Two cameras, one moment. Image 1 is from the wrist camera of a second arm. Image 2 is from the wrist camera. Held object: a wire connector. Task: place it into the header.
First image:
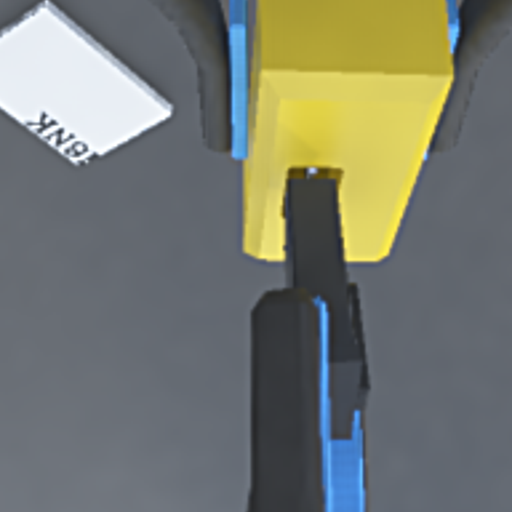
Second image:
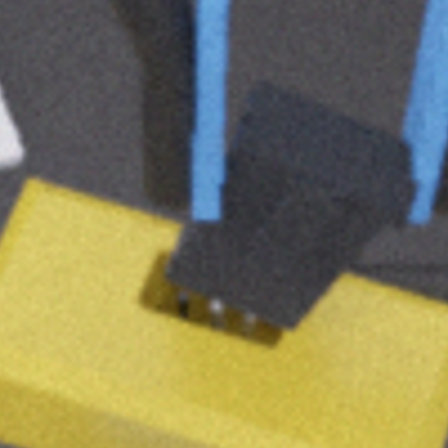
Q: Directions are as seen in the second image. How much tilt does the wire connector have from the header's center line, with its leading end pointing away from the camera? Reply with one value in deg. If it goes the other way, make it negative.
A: 5
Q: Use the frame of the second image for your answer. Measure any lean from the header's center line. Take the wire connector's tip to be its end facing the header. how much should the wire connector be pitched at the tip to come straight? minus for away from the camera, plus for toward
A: +5°
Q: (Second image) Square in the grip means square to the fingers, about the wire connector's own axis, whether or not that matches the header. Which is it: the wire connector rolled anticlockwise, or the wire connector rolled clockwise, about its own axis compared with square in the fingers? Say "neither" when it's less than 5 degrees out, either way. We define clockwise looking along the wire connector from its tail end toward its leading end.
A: Clockwise
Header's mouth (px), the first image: x=310, y=194
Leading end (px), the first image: x=309, y=214
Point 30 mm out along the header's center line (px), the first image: x=317, y=453
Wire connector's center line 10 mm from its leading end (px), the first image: x=315, y=283
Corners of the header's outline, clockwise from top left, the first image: x=288, y=166, x=344, y=167, x=331, y=220, x=279, y=218
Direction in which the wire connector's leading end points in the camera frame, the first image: [-0.03, -0.71, 0.70]
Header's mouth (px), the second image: x=217, y=297
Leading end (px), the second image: x=237, y=279
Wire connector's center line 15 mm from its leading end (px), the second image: x=292, y=205
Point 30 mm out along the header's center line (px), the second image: x=225, y=94
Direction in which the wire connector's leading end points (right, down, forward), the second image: [-0.25, 0.38, 0.89]
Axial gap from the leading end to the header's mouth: 3.4 mm
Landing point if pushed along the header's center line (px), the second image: x=235, y=299
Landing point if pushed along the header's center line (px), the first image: x=308, y=187
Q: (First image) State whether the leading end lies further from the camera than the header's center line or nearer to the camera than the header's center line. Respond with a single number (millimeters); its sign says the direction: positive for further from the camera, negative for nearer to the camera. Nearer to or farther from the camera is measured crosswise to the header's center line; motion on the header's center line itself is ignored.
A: -1.6
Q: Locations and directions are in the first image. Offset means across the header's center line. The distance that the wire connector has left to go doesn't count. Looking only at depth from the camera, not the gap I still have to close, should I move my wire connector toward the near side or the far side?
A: Toward the far side.
